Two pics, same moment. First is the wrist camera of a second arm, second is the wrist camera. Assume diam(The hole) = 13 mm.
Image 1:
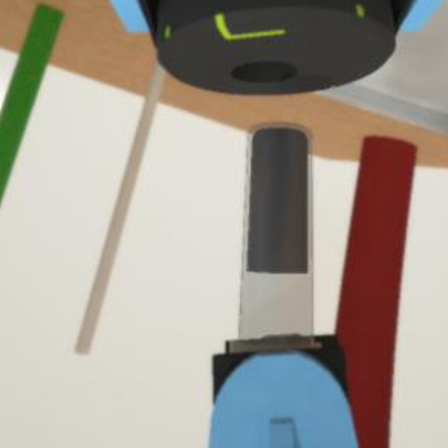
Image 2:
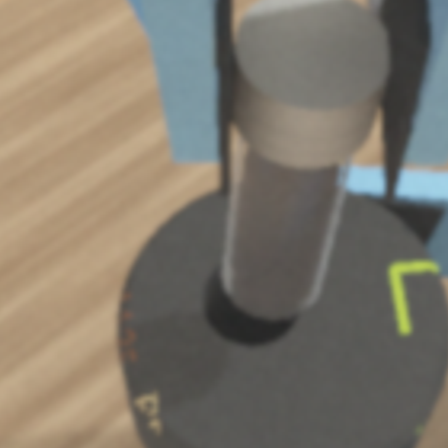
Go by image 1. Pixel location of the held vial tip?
[280, 130]
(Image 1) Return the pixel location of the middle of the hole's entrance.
[264, 72]
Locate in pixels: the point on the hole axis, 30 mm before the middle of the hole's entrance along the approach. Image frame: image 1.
[271, 235]
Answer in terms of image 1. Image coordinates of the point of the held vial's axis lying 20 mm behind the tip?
[277, 245]
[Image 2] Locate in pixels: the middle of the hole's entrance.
[251, 300]
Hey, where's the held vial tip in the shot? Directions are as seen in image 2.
[271, 278]
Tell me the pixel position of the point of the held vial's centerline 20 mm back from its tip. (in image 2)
[288, 188]
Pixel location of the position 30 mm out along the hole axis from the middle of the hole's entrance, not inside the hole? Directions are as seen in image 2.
[257, 187]
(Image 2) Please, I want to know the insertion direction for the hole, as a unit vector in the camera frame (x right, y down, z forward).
[-0.04, 0.47, 0.88]
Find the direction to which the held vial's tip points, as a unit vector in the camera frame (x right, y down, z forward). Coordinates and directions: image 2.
[-0.09, 0.53, 0.84]
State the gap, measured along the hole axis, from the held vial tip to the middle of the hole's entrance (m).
0.0119
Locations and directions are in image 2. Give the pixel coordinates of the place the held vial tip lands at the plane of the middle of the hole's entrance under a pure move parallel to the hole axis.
[268, 317]
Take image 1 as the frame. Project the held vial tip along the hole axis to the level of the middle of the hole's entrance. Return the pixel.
[276, 68]
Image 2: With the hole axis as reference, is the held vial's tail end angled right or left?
right
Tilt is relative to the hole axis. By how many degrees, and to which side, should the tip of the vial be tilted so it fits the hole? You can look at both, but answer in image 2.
3° to the right
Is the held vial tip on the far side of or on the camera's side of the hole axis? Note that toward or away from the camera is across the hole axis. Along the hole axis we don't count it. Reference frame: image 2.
camera's side
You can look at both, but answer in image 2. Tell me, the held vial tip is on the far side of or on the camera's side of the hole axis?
camera's side
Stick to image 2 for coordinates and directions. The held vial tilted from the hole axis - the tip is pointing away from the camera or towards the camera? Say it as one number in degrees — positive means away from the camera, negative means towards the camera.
-4
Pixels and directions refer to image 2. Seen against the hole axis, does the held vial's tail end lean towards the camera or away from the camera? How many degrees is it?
4° away
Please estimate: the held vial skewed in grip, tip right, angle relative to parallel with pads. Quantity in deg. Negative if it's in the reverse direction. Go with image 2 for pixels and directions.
-4
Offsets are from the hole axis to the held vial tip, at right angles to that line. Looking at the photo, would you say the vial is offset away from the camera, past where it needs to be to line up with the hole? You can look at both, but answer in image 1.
No
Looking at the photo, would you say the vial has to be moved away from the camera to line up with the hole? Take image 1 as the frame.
Yes
